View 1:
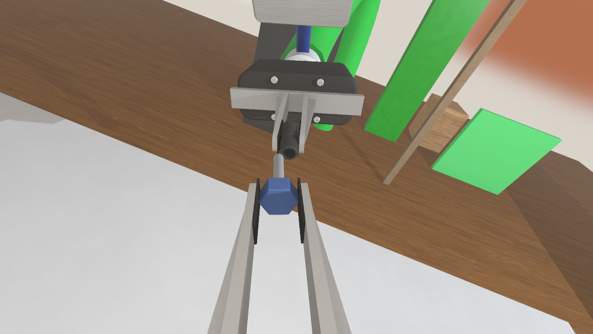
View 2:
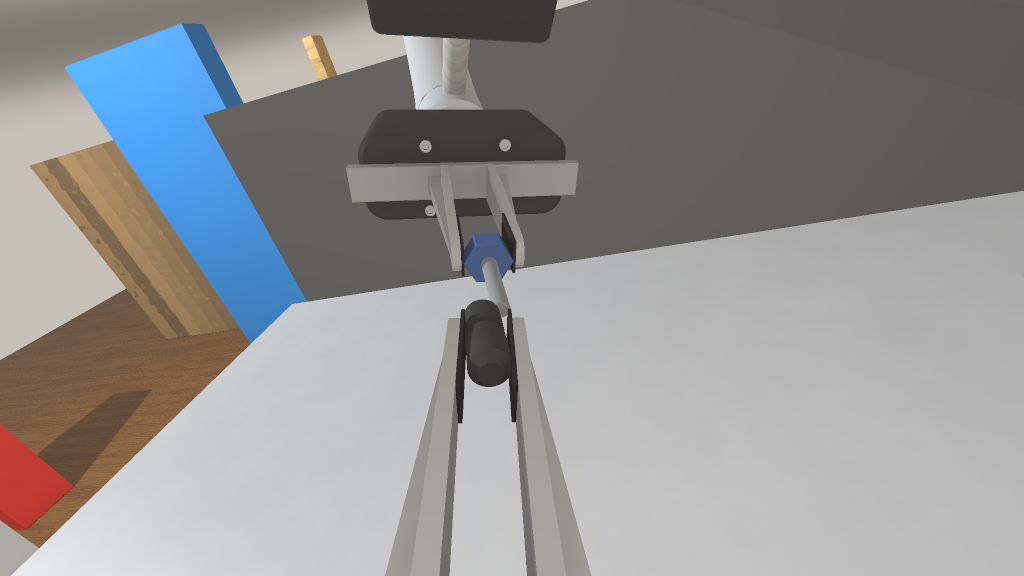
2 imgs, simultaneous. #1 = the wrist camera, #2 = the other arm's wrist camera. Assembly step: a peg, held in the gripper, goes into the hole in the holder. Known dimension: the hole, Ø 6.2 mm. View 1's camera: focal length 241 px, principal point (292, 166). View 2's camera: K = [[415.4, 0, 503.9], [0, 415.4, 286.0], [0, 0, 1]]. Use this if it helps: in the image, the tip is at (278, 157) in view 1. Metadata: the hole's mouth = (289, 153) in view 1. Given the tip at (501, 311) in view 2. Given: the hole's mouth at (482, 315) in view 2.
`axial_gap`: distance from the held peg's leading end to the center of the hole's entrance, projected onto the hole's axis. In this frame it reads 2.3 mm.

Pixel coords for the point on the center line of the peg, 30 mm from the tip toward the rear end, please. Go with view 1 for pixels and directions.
(278, 200)

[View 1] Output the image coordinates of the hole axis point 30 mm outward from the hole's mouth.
(288, 203)

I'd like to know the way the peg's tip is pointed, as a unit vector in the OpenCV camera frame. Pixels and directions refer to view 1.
[-0.05, -0.57, 0.82]

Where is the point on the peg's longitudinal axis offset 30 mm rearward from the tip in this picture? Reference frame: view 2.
(486, 254)

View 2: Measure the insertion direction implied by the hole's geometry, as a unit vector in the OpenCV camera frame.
[0.12, 0.39, -0.91]

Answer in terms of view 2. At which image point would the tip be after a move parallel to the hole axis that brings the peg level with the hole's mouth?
(502, 315)

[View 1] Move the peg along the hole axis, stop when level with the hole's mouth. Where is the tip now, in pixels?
(278, 154)

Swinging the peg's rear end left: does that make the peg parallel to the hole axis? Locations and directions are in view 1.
Yes

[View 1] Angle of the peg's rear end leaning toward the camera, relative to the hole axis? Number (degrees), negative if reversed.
+9

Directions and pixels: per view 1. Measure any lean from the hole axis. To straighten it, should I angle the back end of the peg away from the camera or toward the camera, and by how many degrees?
Away from the camera, 9 degrees

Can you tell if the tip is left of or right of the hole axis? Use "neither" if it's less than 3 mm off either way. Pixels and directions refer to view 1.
Left

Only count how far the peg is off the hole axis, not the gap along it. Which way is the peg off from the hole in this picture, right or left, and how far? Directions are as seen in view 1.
Left, 5.0 mm
